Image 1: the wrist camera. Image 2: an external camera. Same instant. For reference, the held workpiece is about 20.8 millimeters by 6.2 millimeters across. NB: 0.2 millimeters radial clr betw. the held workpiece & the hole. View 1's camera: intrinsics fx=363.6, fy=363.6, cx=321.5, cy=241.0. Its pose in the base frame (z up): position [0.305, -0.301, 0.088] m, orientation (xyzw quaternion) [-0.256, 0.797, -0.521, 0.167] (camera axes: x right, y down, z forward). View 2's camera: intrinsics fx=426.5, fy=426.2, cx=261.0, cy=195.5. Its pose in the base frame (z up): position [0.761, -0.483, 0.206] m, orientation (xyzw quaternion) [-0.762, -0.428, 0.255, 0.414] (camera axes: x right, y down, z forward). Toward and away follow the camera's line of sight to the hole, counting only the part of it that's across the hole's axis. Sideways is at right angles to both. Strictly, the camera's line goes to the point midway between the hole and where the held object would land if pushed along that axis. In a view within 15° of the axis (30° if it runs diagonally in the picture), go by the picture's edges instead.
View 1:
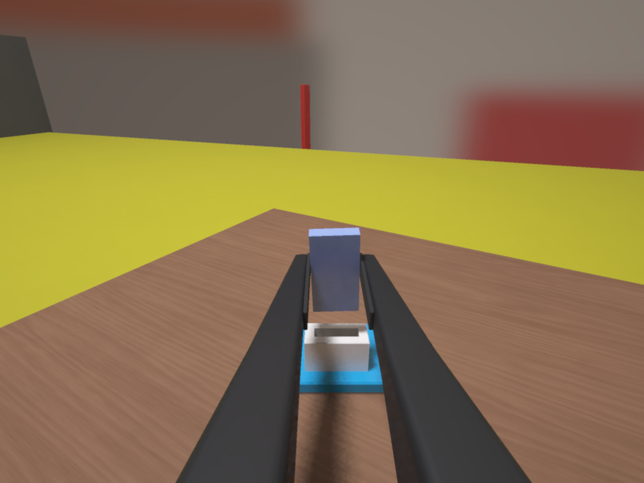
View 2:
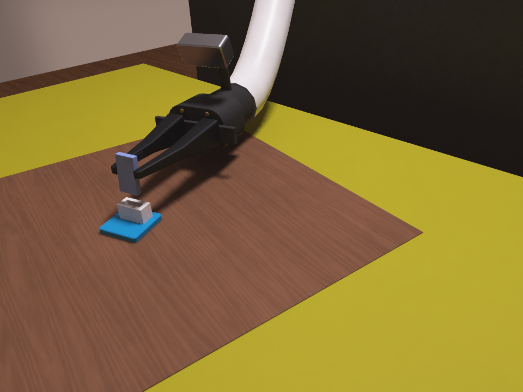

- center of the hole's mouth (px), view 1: (336, 332)
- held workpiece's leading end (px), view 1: (335, 307)
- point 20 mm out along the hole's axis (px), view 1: (337, 296)
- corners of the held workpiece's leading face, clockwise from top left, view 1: (313, 303), (357, 302), (358, 311), (313, 312)
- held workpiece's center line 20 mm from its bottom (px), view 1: (335, 271)
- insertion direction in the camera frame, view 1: [0.00, 0.92, 0.40]
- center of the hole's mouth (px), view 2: (133, 203)
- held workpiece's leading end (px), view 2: (130, 192)
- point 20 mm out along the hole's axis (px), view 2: (129, 186)
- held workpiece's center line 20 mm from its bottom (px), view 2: (128, 173)
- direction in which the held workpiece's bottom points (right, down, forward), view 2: [-0.03, 0.89, 0.46]
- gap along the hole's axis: 0.0136 m
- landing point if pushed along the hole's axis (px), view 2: (133, 203)
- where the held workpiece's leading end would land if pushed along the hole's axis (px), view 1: (335, 331)

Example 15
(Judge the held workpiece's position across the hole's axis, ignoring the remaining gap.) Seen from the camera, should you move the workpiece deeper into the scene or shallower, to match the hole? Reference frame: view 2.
Deeper

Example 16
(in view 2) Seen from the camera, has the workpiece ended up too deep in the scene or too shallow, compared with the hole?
Too shallow

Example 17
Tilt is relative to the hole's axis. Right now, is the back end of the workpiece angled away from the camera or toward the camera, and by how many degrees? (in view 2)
Away from the camera, 2.5 degrees

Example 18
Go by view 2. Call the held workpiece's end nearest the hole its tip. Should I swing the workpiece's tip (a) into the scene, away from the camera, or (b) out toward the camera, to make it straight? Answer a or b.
a

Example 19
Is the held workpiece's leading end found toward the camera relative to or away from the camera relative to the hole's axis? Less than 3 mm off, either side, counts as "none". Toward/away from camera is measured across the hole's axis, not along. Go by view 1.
none

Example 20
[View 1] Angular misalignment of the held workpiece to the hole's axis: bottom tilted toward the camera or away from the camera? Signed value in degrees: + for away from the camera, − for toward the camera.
5.6

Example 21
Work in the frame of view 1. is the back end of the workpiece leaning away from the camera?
no

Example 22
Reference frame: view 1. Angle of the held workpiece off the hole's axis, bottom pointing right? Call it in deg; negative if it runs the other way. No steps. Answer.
1.6

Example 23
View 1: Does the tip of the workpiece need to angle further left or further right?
Further left
